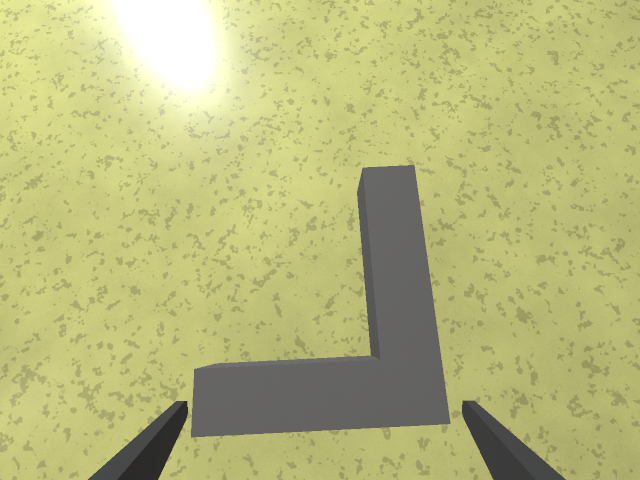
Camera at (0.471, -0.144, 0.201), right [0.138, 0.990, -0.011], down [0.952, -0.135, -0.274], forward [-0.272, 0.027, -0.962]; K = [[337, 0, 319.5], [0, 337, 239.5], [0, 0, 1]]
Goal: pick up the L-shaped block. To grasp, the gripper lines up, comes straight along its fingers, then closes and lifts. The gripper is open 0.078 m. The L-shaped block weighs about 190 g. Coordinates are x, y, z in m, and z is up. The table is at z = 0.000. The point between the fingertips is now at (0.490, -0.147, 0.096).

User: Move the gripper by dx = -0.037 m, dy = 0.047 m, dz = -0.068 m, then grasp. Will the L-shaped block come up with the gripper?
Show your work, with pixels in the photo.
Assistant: Open fingertips: (328, 287) and (481, 286)
Their height above the table: 0.029 m
Way in: clear.
The fingers overlap it by 0.006 m from their tips.
Width at the pads: 0.028 m
Once gripped, the pads press on it head-on.
Weight: about 190 g
Center of mass: (355, 327)
The pads can hold that.
Answer: Yes

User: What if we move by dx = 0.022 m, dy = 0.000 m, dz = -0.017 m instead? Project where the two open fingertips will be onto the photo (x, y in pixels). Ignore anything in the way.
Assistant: (211, 470) and (457, 470)

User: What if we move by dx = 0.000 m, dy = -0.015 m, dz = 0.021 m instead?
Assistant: (83, 436) and (433, 435)
